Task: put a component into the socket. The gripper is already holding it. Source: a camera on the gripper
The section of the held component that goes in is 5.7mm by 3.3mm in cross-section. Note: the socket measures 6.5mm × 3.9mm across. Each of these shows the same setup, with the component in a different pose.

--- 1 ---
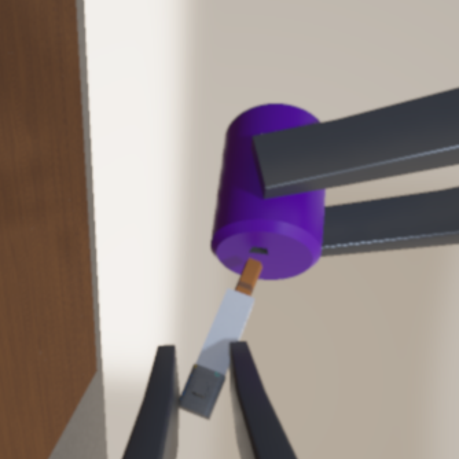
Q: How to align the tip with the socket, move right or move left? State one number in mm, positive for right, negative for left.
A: 1.0

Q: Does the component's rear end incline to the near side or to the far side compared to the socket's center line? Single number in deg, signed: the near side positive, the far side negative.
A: -1

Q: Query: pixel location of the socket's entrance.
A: (259, 250)

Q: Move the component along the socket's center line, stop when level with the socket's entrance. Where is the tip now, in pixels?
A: (255, 252)

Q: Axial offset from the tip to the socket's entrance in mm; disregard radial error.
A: 3.3 mm

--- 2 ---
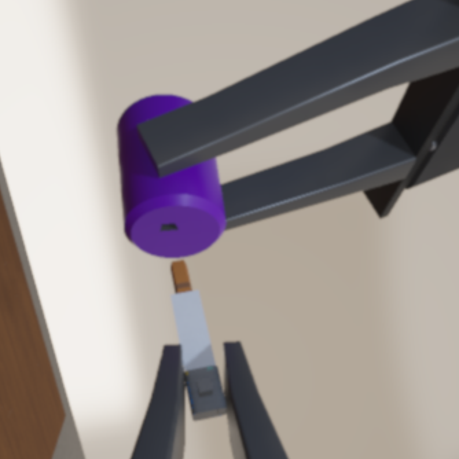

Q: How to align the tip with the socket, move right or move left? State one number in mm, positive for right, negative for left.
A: -1.7

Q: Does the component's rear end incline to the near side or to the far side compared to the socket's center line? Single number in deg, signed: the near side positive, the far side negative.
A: 3

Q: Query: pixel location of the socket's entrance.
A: (168, 227)

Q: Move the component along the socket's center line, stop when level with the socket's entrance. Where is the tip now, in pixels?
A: (173, 219)

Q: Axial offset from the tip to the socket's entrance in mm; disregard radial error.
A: 16.6 mm

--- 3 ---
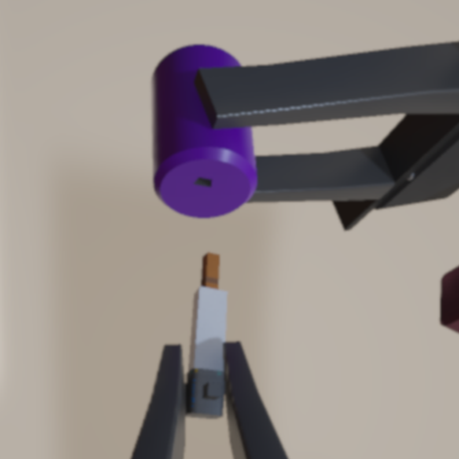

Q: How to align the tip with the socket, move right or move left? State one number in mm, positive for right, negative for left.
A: -1.4

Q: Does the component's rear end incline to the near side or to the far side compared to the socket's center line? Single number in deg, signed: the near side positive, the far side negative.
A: -1

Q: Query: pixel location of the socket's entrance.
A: (203, 182)

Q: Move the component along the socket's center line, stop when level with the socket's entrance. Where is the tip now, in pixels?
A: (207, 178)

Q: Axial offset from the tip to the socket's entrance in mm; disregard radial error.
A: 28.4 mm

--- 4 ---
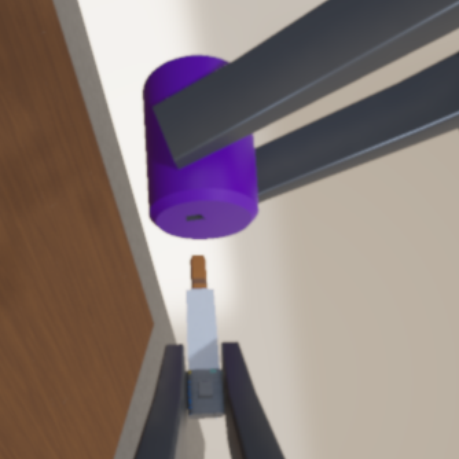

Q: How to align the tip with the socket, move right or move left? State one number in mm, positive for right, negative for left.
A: -0.3

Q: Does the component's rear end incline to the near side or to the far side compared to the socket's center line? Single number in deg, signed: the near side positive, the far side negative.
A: 10

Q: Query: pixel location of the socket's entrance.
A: (194, 217)

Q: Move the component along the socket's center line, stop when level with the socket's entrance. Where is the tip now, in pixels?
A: (195, 219)

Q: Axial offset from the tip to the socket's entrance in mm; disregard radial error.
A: 12.3 mm

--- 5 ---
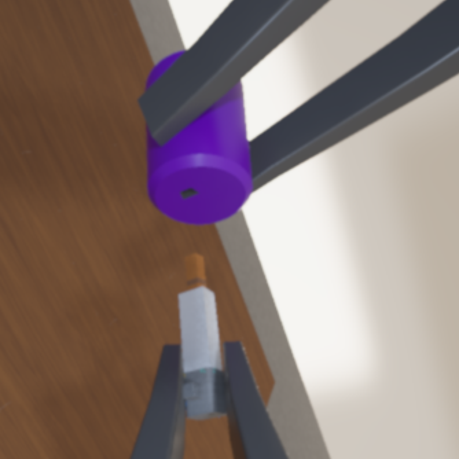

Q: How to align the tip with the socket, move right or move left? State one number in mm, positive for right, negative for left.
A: -0.5

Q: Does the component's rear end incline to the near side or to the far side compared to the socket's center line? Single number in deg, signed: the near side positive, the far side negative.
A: 0

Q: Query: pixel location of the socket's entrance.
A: (188, 193)

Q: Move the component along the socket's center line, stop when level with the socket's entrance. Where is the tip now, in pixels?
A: (189, 188)

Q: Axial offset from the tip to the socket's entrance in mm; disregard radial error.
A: 25.2 mm

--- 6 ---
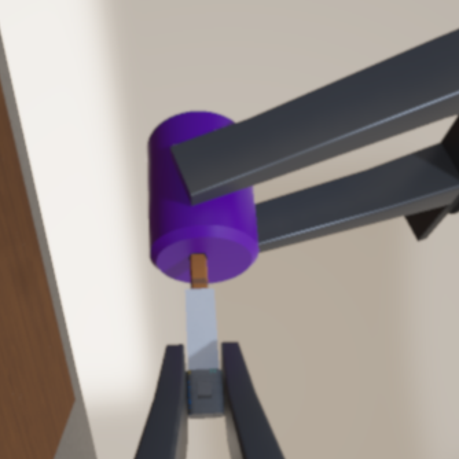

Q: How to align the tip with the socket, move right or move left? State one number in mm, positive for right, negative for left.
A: 0.0

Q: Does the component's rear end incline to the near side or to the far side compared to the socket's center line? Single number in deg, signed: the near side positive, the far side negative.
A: 0

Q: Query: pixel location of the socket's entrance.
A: (197, 256)

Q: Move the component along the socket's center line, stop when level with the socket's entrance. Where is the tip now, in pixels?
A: (197, 256)

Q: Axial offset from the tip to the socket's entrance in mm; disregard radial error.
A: 0.1 mm

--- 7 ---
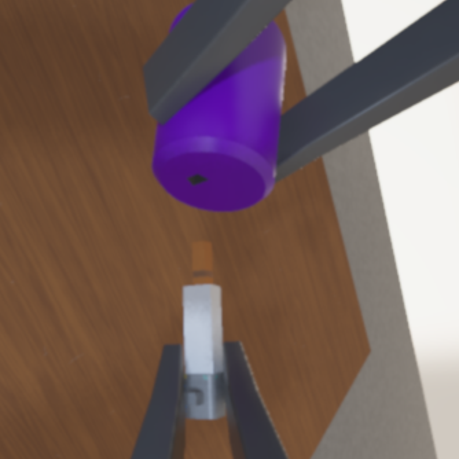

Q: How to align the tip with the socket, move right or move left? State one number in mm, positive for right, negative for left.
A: -3.2

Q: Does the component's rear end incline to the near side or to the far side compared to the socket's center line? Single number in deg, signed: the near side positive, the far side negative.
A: -10

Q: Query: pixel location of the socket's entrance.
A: (196, 179)

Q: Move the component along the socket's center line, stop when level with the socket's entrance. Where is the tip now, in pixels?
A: (206, 187)

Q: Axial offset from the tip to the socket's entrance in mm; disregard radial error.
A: 17.4 mm
